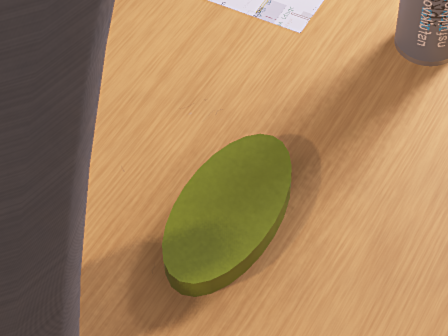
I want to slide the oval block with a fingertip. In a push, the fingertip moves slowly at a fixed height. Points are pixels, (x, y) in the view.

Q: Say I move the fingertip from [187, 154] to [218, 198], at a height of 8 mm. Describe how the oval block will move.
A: It slides along with almost no turn.
